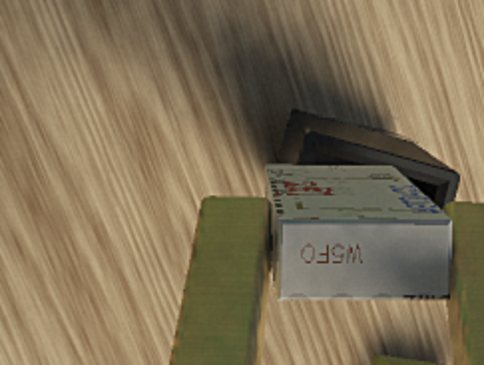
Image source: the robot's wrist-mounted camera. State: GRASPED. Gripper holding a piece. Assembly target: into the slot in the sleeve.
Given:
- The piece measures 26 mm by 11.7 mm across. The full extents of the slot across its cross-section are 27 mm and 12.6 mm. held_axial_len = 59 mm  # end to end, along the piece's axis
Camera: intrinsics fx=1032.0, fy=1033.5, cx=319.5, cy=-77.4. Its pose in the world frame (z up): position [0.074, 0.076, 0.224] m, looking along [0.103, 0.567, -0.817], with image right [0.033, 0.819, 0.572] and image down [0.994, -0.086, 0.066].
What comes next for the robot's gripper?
Twist the piece 15° clockwise, as seen from its back end. Move the piece 10.0 mm to the right and 2.5 mm toward the bottom of the picture. Then push it straight in.
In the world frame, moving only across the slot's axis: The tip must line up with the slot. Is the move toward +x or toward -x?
+x
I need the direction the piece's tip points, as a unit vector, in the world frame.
[0.19, 0.49, -0.85]
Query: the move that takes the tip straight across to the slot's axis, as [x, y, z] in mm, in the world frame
[3.0, 8.3, 5.4]
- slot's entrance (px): (371, 199)
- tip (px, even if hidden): (328, 194)
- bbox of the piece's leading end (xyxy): [267, 167, 388, 220]
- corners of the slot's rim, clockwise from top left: (319, 153), (439, 186), (424, 245), (302, 211)
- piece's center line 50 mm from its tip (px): (358, 247)
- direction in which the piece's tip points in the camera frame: [-0.08, 0.09, 0.99]
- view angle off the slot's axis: 12°
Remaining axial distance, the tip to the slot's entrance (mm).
Hard to tell from nearly end-on: probably 0 to 20 mm. A side view would help.
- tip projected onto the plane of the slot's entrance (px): (325, 187)
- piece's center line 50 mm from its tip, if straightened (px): (358, 247)
